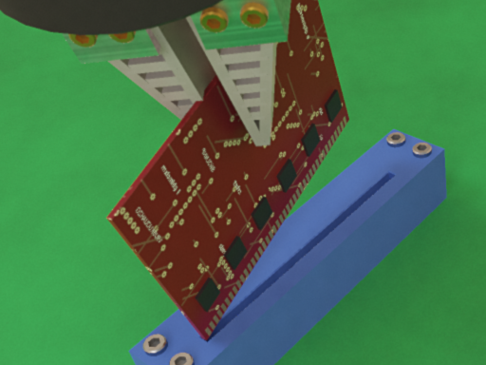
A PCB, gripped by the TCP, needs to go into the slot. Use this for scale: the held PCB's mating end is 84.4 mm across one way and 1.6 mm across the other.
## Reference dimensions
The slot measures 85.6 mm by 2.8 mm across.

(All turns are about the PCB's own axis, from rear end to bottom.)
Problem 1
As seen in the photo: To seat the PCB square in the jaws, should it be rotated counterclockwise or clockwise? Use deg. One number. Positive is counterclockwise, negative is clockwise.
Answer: 27
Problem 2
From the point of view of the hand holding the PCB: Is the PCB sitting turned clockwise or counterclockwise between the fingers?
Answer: Clockwise
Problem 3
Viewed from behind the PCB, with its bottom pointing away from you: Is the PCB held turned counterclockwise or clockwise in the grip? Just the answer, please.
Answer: Clockwise
